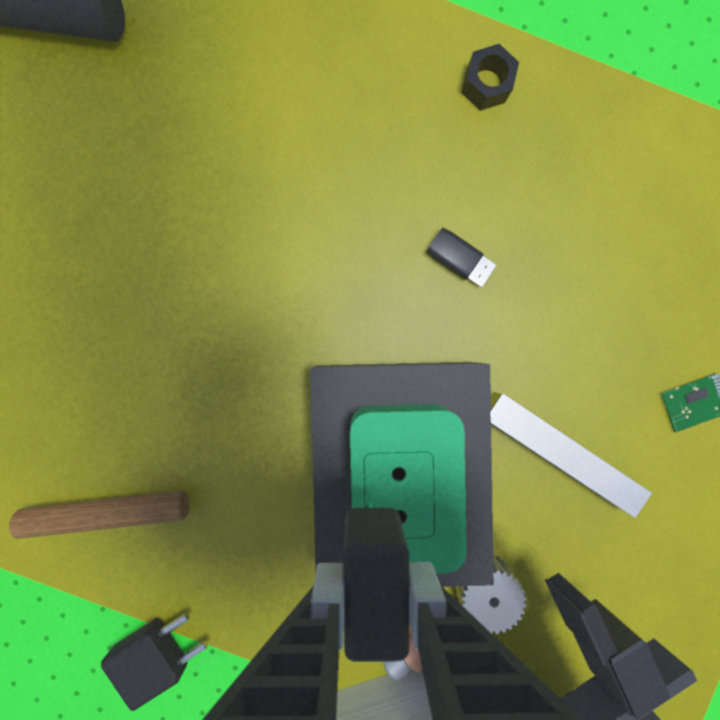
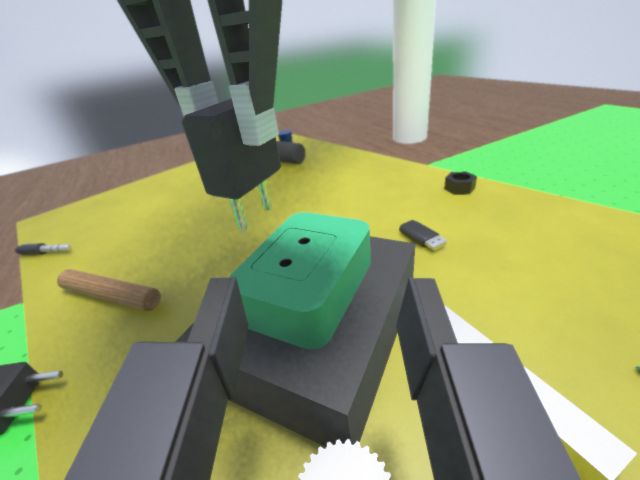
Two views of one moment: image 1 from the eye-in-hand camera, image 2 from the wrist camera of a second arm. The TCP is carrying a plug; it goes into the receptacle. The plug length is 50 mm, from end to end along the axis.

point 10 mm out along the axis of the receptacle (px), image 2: (292, 234)
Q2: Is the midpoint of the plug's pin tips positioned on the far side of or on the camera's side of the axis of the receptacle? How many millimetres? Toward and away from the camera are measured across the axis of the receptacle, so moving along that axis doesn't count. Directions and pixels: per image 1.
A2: far side, 4 mm
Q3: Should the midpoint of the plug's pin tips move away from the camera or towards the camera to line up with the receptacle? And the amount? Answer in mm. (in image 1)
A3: towards, 4 mm
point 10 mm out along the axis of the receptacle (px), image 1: (401, 503)
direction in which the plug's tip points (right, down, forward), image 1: [-0.01, -0.02, 1.00]
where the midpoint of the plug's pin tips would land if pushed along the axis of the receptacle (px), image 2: (265, 254)
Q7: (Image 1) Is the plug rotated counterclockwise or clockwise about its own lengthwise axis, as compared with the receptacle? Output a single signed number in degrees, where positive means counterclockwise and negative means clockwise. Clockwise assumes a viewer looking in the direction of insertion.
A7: -1
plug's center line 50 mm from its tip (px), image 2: (226, 105)
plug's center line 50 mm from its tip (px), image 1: (377, 606)
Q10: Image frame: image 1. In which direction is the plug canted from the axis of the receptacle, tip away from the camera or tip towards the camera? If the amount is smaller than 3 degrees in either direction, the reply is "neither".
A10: neither
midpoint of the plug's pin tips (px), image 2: (256, 218)
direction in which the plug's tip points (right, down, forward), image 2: [0.11, 0.82, 0.56]
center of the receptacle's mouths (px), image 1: (399, 495)
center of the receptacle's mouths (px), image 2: (295, 251)
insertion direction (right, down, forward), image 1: [-0.01, -0.02, 1.00]
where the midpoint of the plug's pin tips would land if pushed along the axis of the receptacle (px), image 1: (368, 511)
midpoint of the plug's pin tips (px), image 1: (370, 531)
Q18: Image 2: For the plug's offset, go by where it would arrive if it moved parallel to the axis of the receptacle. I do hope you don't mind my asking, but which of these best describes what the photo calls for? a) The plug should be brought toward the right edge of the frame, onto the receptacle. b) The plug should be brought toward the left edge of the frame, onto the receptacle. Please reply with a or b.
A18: a
